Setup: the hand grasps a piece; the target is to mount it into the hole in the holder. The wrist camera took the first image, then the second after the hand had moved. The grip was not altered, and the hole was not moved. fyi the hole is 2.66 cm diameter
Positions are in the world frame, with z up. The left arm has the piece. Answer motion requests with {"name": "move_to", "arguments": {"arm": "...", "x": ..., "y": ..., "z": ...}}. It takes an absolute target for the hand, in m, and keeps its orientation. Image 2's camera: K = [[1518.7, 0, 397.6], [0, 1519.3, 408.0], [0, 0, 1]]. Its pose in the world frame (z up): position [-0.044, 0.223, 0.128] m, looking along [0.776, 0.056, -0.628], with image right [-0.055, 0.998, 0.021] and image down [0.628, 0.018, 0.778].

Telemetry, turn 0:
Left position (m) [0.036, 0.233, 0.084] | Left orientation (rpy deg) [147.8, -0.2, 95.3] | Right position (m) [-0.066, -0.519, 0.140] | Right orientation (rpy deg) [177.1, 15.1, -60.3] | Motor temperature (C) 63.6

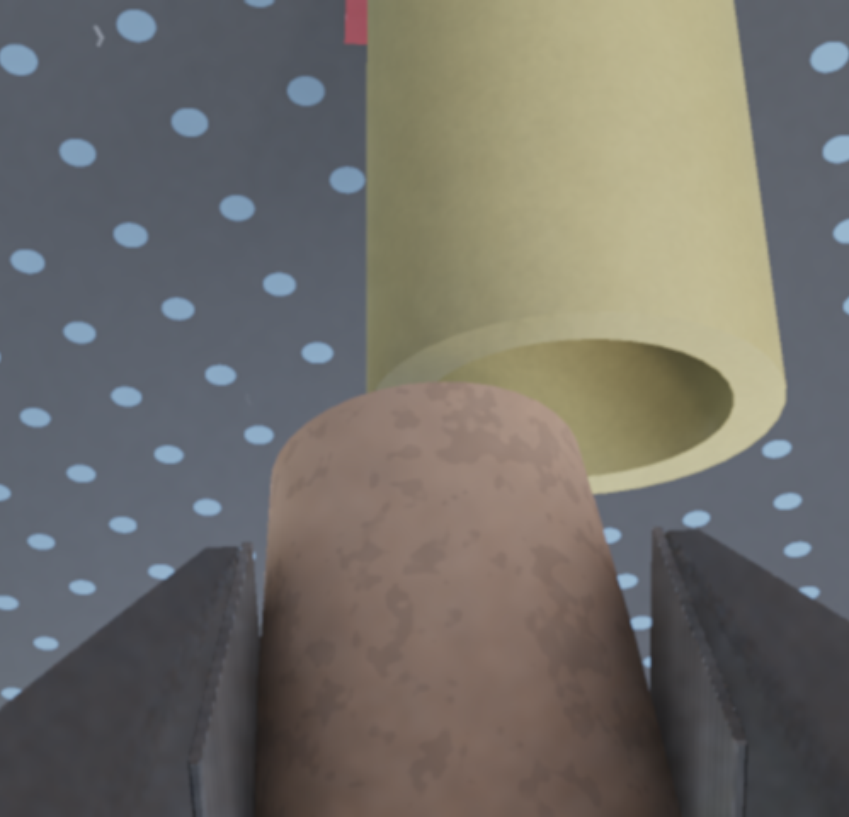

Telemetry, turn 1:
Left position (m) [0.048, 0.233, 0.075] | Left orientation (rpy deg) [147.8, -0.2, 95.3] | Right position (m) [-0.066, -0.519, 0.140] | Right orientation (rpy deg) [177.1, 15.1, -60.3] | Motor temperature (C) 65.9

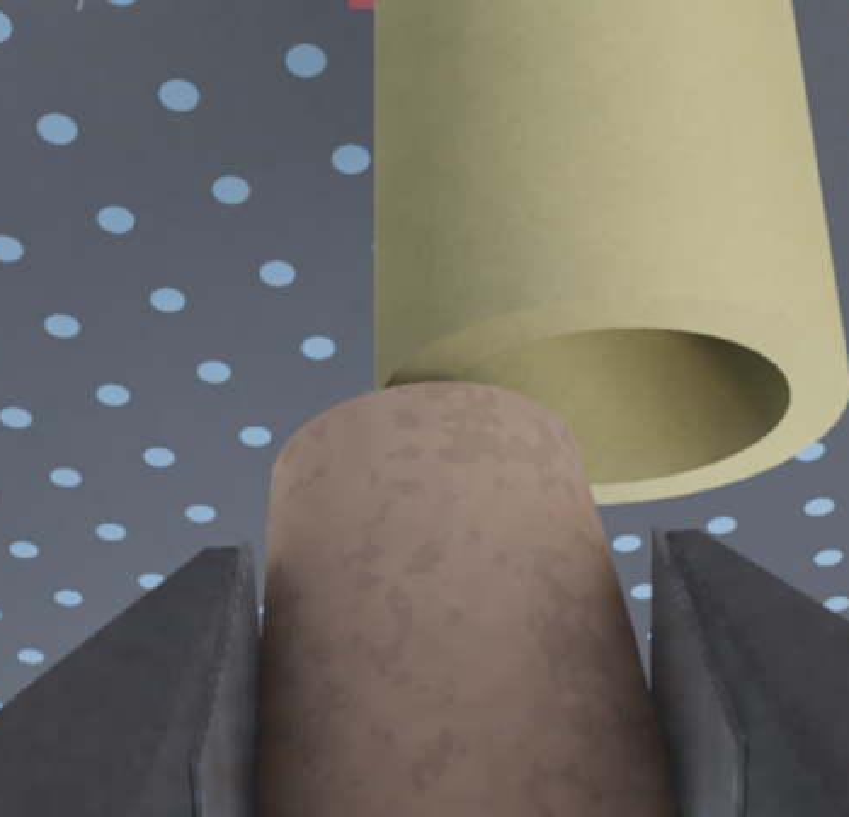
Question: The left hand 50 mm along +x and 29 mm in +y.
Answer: {"name": "move_to", "arguments": {"arm": "left", "x": 0.098, "y": 0.262, "z": 0.075}}
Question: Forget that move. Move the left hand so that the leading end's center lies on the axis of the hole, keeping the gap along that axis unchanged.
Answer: {"name": "move_to", "arguments": {"arm": "left", "x": 0.044, "y": 0.246, "z": 0.076}}
